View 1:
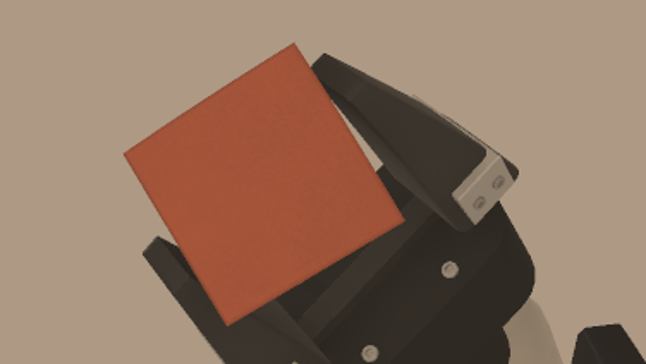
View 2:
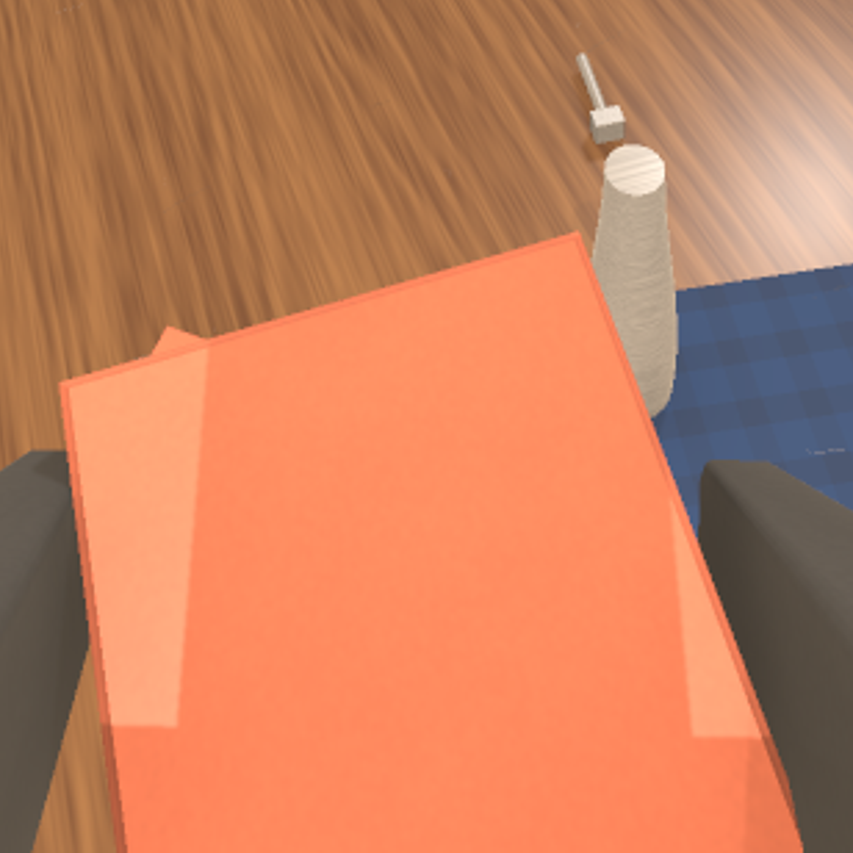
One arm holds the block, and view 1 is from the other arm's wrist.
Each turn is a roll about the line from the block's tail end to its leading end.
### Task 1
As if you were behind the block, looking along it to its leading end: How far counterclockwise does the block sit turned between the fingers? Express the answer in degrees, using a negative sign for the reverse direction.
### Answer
16
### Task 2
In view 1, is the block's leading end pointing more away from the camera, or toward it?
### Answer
Toward
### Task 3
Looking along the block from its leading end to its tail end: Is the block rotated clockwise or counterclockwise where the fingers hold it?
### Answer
Clockwise
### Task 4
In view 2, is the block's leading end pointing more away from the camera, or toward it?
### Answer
Away
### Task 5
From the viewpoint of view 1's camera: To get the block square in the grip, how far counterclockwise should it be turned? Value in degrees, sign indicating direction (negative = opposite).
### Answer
16
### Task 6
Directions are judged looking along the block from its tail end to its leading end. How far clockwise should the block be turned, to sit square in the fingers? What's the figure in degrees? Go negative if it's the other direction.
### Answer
16
